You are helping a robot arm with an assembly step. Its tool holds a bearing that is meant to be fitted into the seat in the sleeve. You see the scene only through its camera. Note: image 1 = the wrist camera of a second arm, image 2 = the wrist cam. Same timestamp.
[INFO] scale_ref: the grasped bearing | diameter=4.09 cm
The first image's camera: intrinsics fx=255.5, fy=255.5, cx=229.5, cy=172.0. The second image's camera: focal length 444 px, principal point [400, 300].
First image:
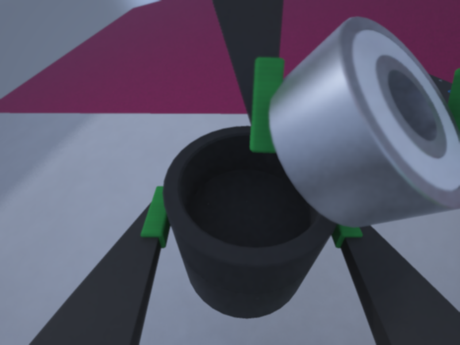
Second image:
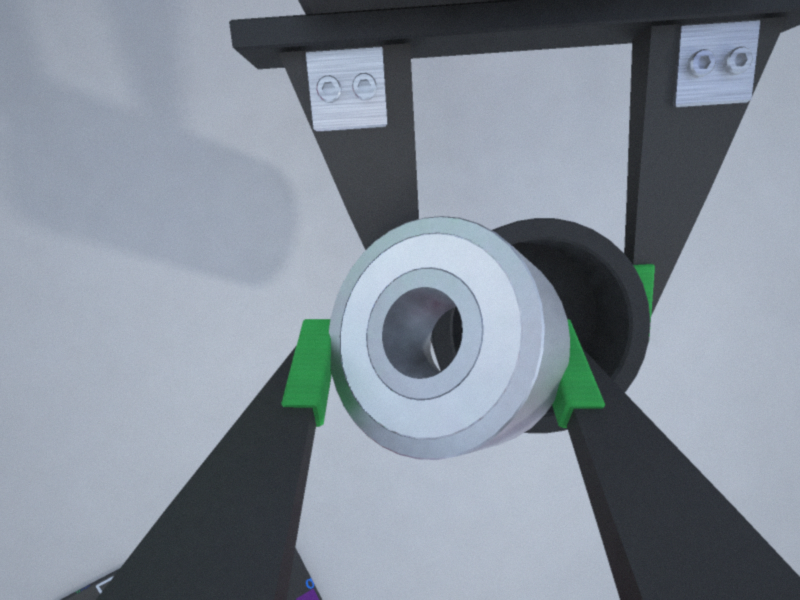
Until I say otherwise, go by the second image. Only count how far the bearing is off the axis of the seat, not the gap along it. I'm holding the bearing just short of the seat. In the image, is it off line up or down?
down
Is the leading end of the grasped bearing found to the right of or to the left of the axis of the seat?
left
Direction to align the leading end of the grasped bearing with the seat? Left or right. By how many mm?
19.8 mm right
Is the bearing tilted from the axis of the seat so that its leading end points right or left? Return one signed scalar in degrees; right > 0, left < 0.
31.0
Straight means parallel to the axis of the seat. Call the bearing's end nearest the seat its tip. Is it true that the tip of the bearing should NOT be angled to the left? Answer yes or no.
no
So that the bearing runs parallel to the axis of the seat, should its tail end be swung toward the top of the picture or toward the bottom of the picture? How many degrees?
14.4 deg down
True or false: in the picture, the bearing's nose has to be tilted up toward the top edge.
True
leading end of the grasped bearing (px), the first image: [334, 144]
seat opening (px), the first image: [251, 179]
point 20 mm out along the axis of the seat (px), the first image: [256, 124]
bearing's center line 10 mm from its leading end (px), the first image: [372, 124]
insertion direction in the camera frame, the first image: [0.00, 0.66, 0.75]
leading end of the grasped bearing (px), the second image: [464, 342]
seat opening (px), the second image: [541, 328]
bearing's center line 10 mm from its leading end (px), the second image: [441, 337]
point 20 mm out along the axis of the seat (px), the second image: [573, 343]
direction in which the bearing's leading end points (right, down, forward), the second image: [0.52, 0.18, 0.83]
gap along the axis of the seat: 14.0 mm
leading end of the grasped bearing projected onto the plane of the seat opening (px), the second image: [456, 331]
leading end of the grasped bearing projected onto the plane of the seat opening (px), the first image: [319, 180]
